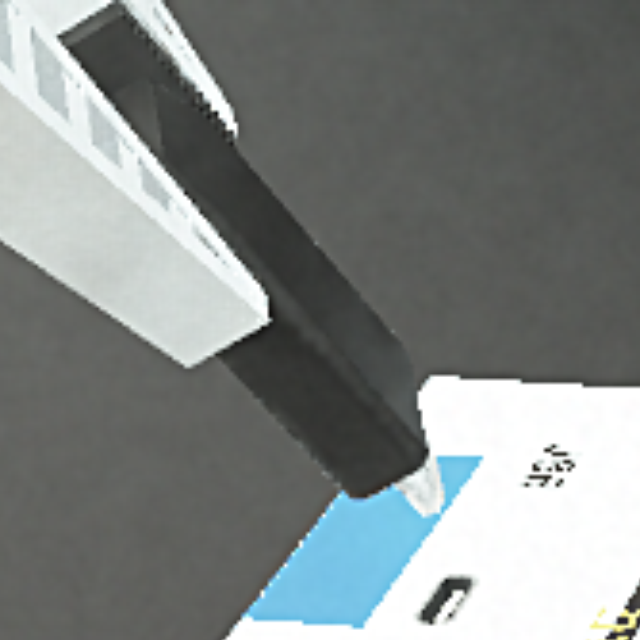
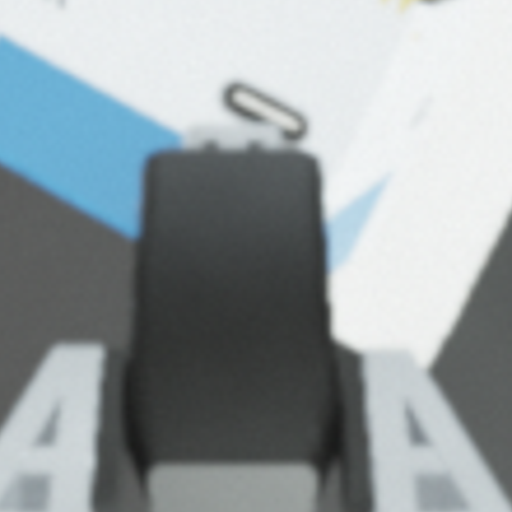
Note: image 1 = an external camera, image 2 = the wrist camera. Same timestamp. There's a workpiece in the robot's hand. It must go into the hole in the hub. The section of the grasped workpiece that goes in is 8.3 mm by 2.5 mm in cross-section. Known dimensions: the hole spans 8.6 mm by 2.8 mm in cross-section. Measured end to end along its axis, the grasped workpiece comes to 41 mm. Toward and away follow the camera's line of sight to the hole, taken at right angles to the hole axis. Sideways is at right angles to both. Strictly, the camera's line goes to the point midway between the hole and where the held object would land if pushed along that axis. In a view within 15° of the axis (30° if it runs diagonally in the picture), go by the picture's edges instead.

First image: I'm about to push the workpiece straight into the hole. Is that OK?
No. Swing the workpiece's rear end 26.6° right and 19.5° away from the camera, pivoting on its tip. Twist it 21.1° clockwise, as seen from its rear end. Shift the workpiece 0.7 mm away from the camera. Then push it straight in.
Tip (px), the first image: [427, 479]
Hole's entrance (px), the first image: [446, 599]
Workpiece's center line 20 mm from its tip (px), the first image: [289, 324]
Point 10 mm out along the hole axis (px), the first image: [432, 490]
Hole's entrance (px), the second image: [264, 112]
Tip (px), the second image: [232, 132]
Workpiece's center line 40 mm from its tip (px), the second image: [232, 482]
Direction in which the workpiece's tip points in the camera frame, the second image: [0.00, -0.43, 0.90]
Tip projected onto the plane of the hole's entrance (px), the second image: [271, 115]
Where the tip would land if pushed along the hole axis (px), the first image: [444, 603]
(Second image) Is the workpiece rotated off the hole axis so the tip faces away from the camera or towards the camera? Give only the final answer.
Away
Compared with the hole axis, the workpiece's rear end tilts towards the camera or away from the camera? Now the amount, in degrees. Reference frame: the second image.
Towards, 3.4°
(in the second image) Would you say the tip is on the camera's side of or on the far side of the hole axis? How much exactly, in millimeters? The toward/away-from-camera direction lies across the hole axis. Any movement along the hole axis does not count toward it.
Camera's side, 0.5 mm
